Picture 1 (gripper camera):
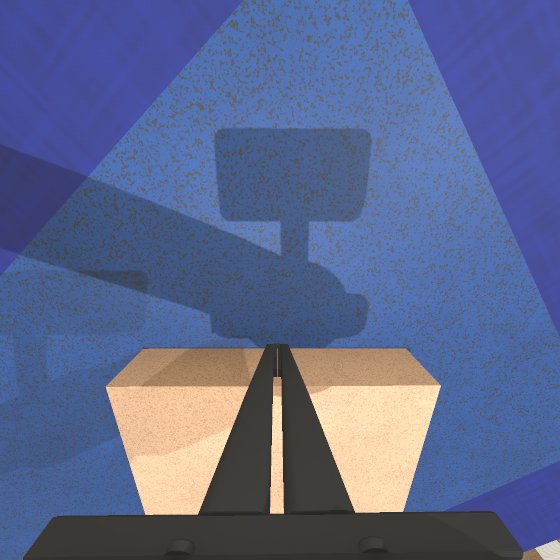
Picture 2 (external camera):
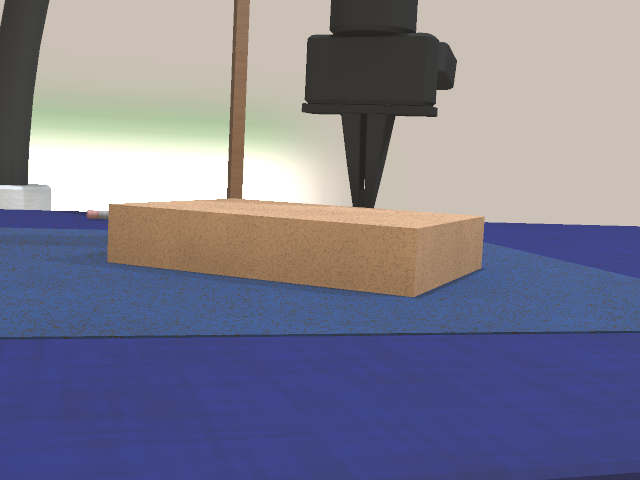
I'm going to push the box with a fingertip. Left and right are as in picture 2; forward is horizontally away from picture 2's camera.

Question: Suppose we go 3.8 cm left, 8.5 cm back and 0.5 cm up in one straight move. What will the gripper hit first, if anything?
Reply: The box
